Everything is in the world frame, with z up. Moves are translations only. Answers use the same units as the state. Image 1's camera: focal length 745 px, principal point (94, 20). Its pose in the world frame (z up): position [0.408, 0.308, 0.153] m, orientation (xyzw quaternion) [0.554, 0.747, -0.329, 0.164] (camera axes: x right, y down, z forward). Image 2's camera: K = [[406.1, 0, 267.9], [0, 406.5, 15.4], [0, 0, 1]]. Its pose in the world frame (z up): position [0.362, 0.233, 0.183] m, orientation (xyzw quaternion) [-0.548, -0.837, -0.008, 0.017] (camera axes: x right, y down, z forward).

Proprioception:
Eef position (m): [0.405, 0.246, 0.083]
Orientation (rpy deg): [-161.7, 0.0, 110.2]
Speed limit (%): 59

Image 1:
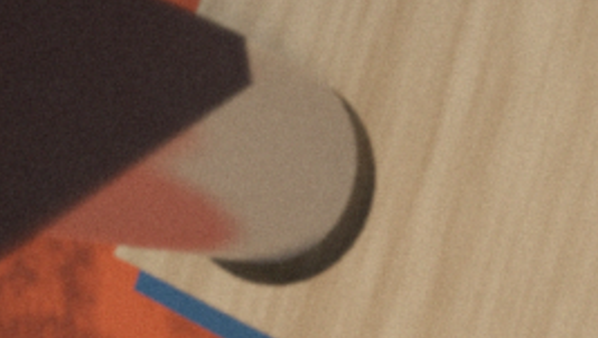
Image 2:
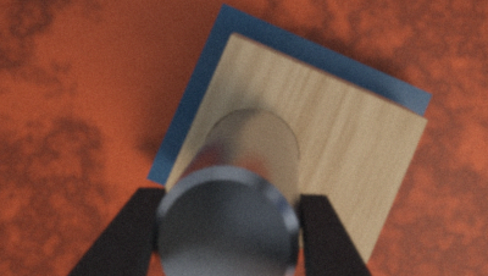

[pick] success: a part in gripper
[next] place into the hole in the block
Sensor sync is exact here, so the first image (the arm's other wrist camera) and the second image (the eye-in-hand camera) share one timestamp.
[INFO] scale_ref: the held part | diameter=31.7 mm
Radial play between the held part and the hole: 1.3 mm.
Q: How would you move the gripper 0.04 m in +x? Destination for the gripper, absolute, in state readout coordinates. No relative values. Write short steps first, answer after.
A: Now at [0.405, 0.246, 0.083]
Move by [0.040, 0.000, 0.000]
x: 0.405 + 0.040 = 0.445
y: 0.246 + 0.000 = 0.246
z: 0.083 + 0.000 = 0.083
Final answer: [0.445, 0.246, 0.083]

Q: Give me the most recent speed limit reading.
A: 59%

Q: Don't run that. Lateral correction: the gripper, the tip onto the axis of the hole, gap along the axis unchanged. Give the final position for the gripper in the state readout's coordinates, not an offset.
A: [0.407, 0.246, 0.083]
